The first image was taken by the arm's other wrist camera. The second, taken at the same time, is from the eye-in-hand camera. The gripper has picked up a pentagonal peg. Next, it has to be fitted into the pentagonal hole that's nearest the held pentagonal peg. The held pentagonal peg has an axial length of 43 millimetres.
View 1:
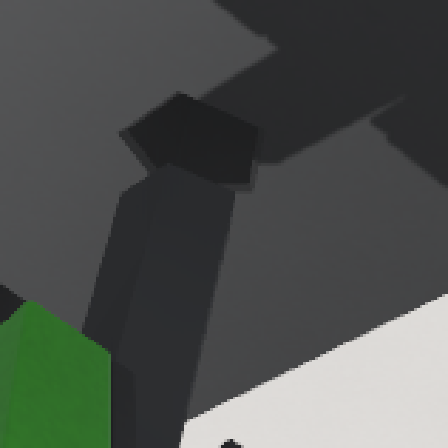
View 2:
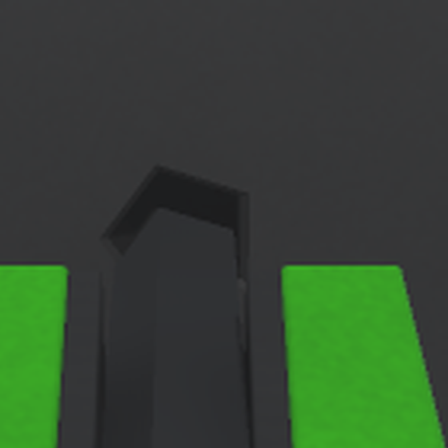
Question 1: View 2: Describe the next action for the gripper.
It's lined up and straight, so slide it straight in.
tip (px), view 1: (182, 206)
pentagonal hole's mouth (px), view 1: (195, 149)
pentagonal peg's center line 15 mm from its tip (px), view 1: (143, 359)
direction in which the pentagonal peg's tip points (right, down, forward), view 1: [0.22, -0.77, 0.60]
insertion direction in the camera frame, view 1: [0.22, -0.77, 0.60]
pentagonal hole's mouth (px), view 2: (181, 239)
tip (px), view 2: (180, 266)
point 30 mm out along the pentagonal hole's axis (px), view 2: (183, 398)
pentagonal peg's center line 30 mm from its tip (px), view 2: (180, 439)
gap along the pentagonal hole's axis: 6.0 mm
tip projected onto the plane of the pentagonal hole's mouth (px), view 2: (180, 239)
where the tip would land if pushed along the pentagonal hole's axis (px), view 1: (196, 150)
